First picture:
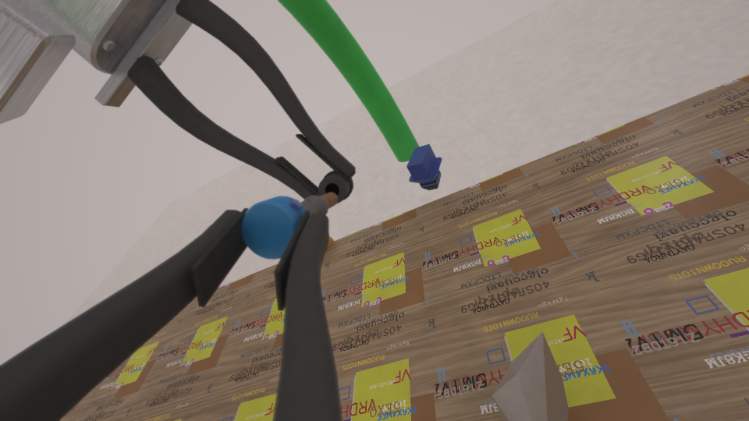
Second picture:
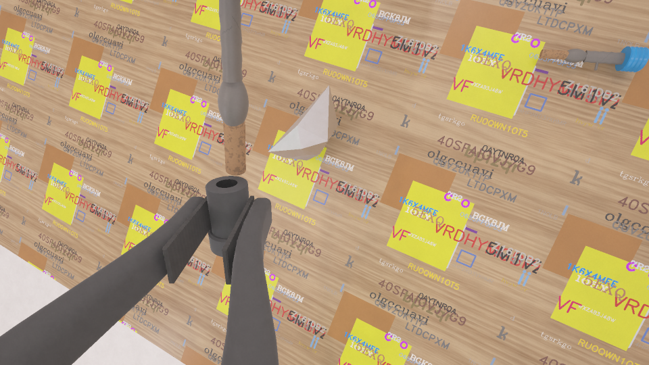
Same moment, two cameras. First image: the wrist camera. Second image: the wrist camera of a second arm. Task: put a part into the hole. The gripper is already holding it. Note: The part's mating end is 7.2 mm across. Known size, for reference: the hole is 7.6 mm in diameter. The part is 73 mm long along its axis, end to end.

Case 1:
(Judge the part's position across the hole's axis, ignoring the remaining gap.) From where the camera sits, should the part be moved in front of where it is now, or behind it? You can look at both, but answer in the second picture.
in front
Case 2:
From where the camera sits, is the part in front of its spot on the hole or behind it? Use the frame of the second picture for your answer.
behind
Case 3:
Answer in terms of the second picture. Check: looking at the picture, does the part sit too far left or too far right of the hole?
Too far right
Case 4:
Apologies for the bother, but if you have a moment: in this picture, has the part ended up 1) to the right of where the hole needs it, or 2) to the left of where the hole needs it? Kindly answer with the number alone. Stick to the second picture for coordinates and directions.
1
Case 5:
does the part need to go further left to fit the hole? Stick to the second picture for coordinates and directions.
yes
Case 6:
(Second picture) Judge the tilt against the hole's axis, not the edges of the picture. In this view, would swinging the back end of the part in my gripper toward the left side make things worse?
No
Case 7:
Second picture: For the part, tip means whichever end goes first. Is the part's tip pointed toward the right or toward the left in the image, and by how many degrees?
Toward the left, 3°
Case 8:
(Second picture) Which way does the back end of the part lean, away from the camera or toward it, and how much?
Toward the camera, 7 degrees.
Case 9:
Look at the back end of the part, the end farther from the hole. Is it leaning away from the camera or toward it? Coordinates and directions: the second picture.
Toward it
